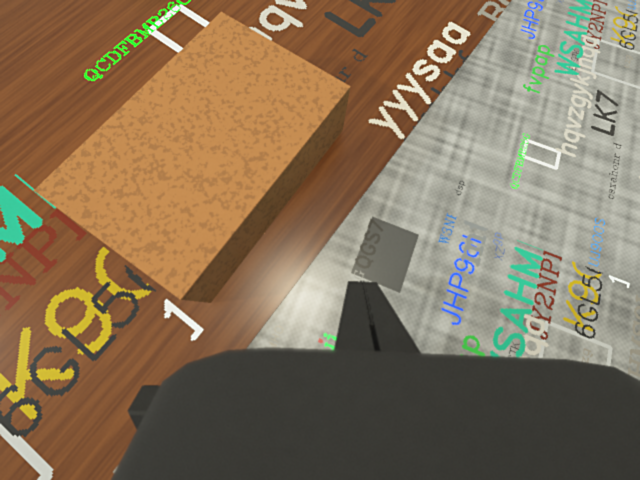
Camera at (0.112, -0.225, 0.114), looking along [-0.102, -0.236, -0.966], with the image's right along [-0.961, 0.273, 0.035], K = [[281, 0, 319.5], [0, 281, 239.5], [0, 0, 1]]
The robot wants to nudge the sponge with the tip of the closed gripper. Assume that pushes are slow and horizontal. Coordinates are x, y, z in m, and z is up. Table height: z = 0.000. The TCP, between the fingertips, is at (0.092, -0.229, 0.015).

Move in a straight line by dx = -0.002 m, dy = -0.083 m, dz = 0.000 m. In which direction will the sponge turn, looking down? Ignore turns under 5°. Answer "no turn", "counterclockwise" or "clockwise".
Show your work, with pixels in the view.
The push goes from (361, 285) to (306, 93).
In the view, it goes mostly up.
The center of mass is at (216, 155).
The push's line passes right of the center of mass.
Pushing up, right of the center of mass, turns it counterclockwise.
Answer: counterclockwise
